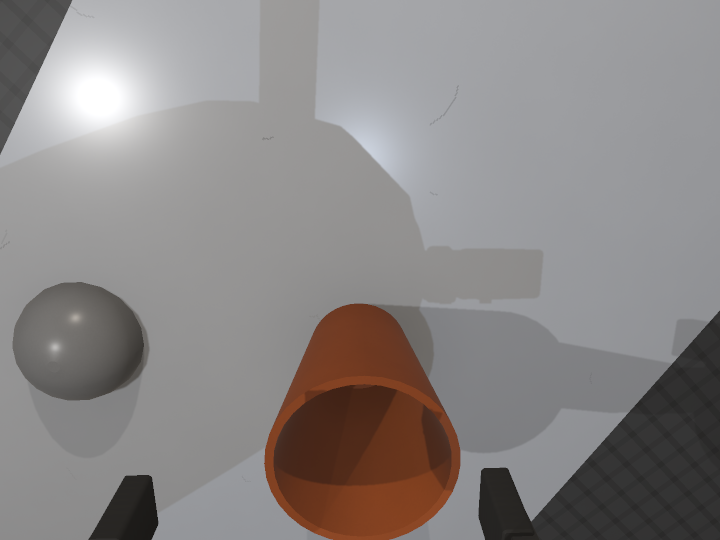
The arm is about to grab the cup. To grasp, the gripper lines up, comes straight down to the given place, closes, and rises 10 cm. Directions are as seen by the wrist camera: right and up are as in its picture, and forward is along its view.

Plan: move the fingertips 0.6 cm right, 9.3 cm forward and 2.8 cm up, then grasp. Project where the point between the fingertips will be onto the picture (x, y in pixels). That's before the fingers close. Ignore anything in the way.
(347, 347)

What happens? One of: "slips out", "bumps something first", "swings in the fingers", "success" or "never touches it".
slips out

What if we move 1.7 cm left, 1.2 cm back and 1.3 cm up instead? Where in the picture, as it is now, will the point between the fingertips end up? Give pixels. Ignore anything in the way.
(244, 462)

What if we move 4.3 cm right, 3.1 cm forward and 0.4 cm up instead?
(458, 445)

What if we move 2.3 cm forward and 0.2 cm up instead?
(323, 462)

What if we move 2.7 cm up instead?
(318, 397)

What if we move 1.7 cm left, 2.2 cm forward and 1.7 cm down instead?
(268, 524)

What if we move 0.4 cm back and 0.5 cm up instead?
(317, 484)

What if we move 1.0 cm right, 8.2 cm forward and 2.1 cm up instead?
(356, 367)
